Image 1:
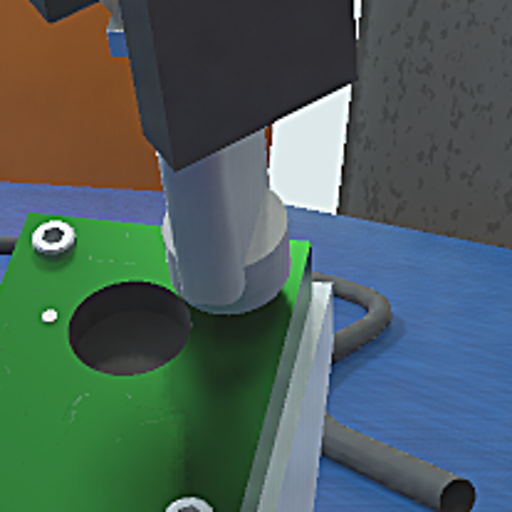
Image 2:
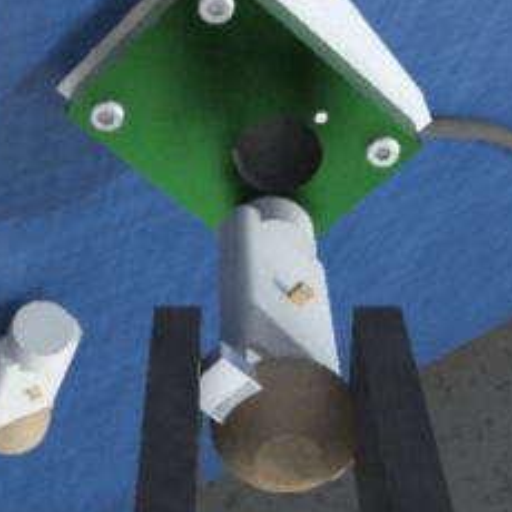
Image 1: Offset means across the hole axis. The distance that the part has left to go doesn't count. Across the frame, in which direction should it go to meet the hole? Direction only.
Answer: left
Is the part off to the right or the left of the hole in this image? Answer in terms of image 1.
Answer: The right
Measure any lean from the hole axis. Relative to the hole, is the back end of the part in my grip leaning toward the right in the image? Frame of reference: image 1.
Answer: No
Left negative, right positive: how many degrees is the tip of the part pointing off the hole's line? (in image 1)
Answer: 1.9°
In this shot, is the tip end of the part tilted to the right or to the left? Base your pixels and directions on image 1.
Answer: It's tilted to the right.
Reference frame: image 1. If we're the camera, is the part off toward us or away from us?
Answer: away from us
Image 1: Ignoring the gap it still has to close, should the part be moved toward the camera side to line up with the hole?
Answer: Yes
